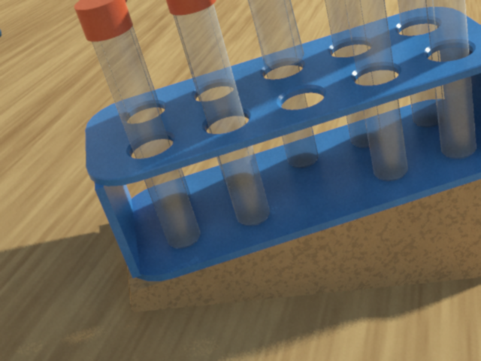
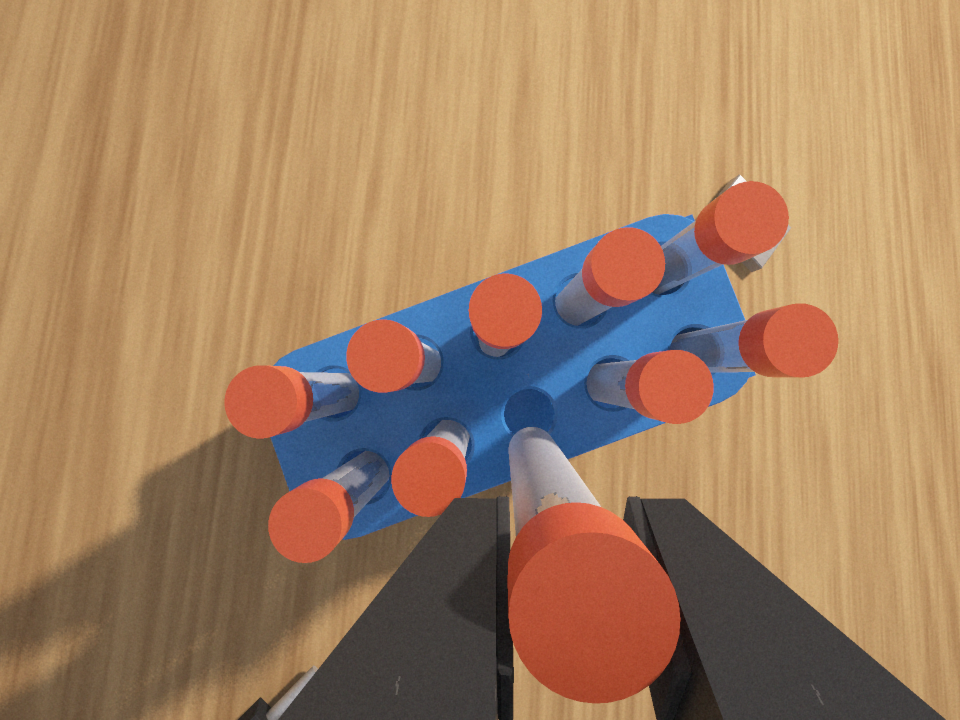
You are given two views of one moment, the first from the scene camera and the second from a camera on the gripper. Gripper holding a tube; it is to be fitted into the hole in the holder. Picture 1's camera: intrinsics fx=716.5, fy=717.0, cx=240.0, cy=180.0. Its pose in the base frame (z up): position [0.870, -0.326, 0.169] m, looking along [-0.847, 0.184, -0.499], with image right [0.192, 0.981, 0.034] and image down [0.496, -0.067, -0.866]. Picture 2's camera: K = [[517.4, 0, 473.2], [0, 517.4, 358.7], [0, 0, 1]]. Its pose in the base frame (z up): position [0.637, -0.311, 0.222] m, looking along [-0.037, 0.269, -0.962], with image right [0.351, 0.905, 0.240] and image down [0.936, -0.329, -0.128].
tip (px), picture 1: (285, 60)
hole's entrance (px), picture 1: (301, 96)
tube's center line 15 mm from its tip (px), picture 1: (273, 17)
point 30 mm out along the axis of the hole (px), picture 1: (283, 14)
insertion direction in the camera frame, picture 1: [0.24, 0.81, 0.53]
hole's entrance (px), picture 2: (529, 414)
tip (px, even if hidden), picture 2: (531, 449)
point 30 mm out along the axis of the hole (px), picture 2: (540, 423)
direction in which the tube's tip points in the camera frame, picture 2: [0.05, 0.02, 1.00]
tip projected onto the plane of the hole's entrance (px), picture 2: (526, 441)
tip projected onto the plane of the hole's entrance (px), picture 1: (296, 108)
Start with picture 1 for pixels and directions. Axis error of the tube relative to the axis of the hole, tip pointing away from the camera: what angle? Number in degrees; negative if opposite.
1
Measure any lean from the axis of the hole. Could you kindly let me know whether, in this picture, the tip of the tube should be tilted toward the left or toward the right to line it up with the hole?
The tip should be tilted toward the left.
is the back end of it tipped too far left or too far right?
left
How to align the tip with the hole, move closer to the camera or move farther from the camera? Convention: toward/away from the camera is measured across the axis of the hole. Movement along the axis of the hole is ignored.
farther
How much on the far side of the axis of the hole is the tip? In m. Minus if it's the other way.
-0.0078
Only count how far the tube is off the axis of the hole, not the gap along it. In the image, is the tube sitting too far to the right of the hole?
No
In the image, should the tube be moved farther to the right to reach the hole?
Yes
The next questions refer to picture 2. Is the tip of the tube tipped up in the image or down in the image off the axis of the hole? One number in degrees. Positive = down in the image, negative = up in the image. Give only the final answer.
-1
